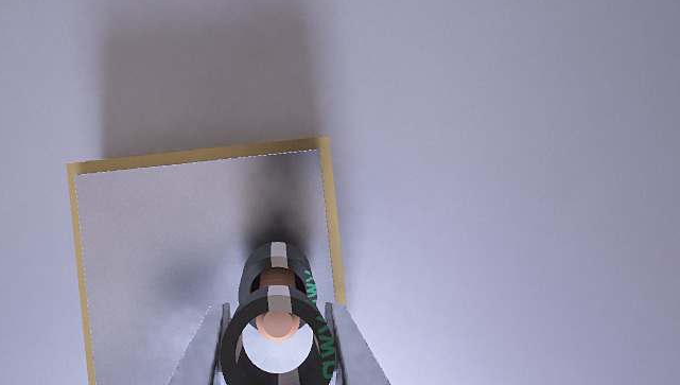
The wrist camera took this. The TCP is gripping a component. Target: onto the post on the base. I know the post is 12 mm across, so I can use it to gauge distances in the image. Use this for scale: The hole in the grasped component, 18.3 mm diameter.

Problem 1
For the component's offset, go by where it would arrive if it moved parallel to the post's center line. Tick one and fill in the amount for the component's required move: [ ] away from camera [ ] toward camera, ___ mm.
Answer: Toward camera, 0.9 mm
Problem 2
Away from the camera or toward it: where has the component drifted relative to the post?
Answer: Away from it
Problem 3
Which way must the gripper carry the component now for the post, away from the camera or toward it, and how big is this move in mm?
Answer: Toward the camera, 0.9 mm.
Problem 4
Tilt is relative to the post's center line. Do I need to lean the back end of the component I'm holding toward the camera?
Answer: No.
